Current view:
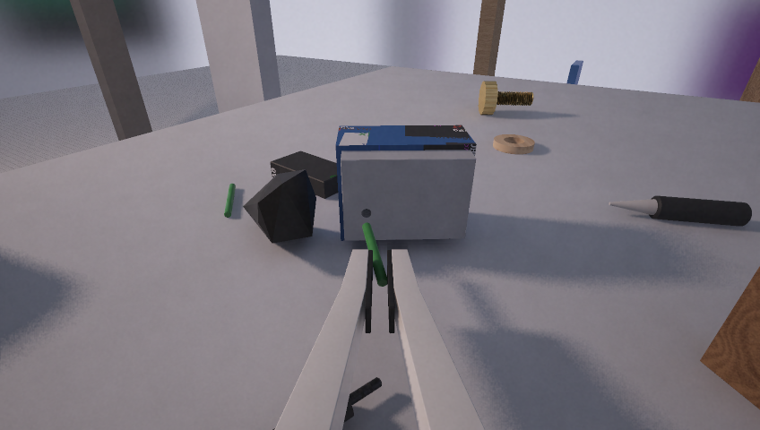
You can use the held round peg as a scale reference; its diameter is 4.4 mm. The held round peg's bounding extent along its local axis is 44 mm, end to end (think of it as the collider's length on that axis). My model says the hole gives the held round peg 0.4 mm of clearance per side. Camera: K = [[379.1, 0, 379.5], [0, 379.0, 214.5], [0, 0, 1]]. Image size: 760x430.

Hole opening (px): [366, 213]
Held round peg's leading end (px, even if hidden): [366, 226]
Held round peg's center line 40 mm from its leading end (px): [381, 276]
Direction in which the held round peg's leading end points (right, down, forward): [-0.18, -0.48, 0.86]
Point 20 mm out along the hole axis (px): [366, 234]
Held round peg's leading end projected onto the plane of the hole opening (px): [366, 213]
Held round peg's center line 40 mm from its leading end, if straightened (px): [367, 278]
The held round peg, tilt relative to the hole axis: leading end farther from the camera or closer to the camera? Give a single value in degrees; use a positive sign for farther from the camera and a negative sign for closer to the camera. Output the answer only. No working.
1
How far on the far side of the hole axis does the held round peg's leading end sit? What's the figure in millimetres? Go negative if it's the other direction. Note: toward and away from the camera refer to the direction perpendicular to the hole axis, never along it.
0
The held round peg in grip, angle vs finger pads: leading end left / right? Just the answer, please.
Left
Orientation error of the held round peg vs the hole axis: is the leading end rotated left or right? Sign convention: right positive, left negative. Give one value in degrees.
-8
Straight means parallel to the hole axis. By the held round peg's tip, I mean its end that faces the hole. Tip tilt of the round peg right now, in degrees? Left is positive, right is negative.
+8°
